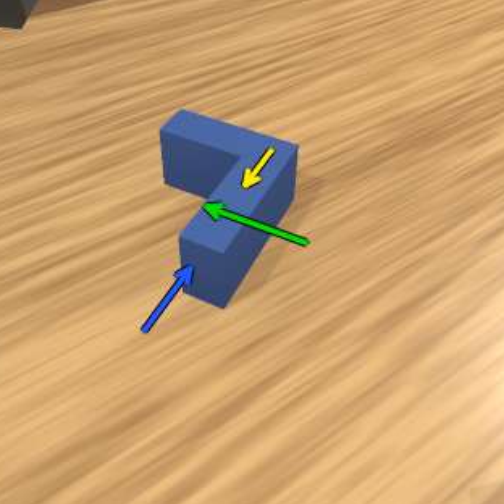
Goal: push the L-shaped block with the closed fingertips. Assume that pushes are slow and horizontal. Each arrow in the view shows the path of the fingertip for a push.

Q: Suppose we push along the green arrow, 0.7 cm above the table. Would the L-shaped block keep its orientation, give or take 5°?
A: No.
